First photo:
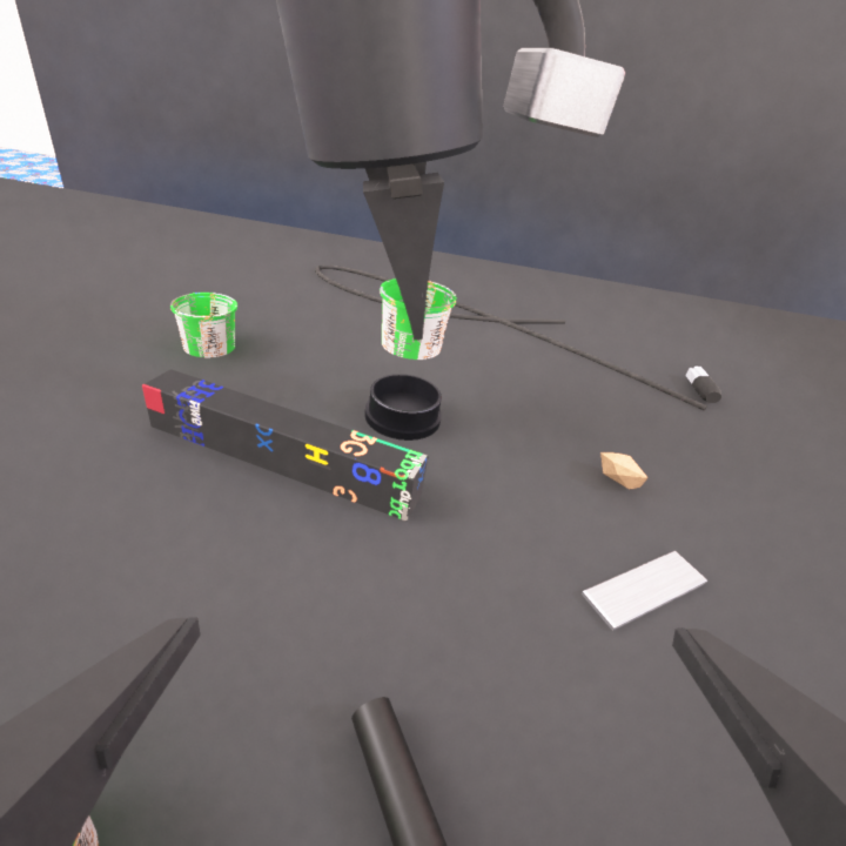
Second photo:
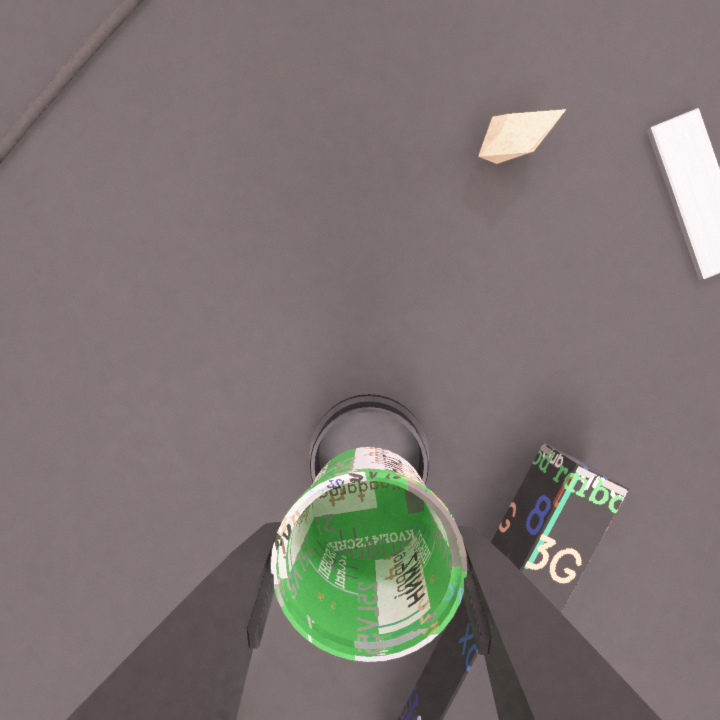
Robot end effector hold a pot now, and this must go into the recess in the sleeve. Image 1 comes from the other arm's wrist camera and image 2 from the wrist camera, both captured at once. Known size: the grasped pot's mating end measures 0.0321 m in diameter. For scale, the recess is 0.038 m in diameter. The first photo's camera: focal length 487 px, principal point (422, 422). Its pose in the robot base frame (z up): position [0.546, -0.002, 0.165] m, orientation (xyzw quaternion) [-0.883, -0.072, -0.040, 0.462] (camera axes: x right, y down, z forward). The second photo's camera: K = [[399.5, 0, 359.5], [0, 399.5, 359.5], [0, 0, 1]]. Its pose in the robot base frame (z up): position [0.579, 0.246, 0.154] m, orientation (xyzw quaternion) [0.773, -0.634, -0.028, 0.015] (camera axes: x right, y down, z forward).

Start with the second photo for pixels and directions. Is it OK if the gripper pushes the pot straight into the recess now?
Yes. It's lined up and straight, so push it straight in.

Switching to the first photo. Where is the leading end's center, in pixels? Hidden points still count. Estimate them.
(411, 344)

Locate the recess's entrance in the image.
(406, 391)

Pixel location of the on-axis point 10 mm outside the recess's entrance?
(408, 376)

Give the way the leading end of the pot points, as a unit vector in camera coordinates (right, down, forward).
[-0.14, 0.81, 0.57]

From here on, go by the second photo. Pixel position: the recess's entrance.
(369, 466)

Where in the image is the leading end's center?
(368, 505)

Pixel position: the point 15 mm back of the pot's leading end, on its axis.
(368, 531)

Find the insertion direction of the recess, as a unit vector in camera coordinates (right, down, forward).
[0.02, -0.06, 1.00]

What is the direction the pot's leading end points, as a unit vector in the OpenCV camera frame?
[0.02, -0.06, 1.00]

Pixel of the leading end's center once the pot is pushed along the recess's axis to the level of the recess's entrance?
(368, 468)

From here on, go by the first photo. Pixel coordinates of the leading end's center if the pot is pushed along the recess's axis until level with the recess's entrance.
(404, 391)
